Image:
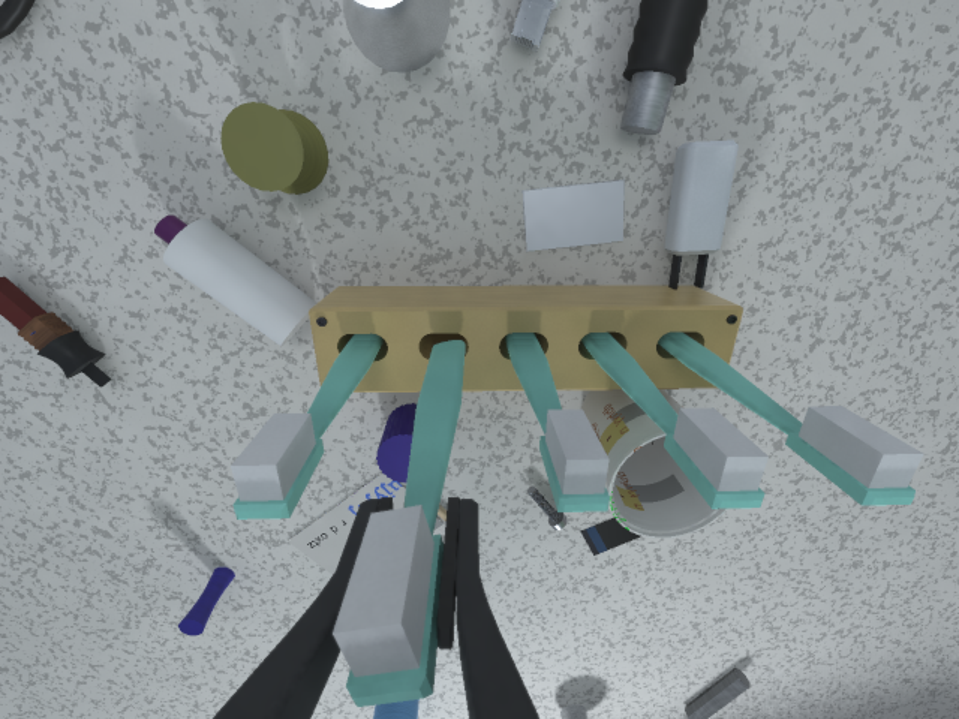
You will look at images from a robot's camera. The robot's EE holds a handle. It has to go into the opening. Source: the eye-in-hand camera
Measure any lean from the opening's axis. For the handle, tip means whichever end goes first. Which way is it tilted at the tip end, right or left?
right
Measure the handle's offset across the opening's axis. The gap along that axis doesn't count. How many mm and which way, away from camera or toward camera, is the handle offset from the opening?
1.6 mm toward the camera.
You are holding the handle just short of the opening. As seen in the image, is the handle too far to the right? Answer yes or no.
Yes
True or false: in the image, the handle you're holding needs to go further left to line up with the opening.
True
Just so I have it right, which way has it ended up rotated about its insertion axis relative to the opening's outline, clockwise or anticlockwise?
Anticlockwise
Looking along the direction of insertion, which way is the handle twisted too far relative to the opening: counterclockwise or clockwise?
counterclockwise
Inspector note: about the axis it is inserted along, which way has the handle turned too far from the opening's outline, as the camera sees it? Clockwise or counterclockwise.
counterclockwise
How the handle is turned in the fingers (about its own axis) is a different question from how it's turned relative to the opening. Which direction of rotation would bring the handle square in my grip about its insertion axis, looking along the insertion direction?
Clockwise
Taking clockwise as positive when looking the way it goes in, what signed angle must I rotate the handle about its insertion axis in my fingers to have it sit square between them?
12°
